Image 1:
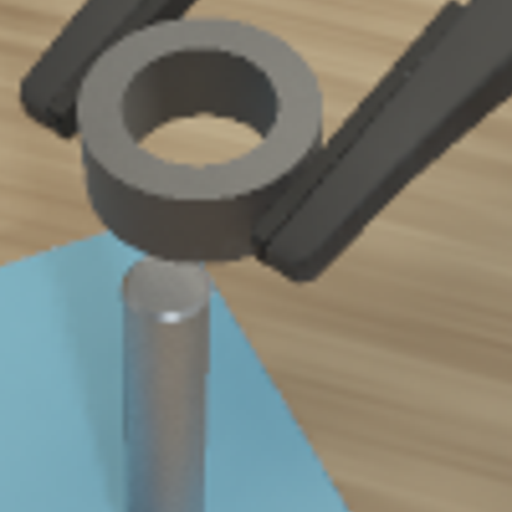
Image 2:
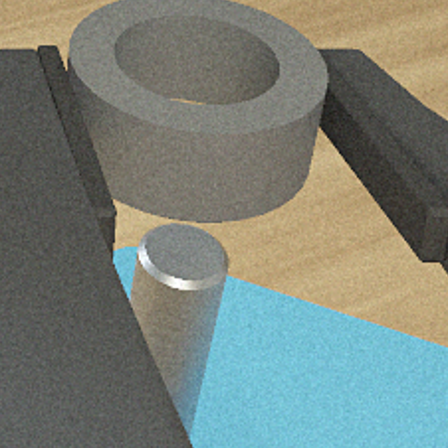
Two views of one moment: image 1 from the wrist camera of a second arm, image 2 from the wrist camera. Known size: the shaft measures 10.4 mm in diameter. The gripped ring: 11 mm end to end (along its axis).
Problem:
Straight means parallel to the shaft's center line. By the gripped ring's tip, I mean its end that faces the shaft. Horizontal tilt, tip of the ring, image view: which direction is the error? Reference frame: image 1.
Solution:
Right
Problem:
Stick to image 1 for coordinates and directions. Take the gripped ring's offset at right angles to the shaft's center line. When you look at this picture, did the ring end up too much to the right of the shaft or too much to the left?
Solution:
right
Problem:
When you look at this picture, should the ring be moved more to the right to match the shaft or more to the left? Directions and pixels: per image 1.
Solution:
left
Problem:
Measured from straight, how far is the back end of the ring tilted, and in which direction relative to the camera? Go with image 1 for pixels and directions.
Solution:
4°, toward the camera
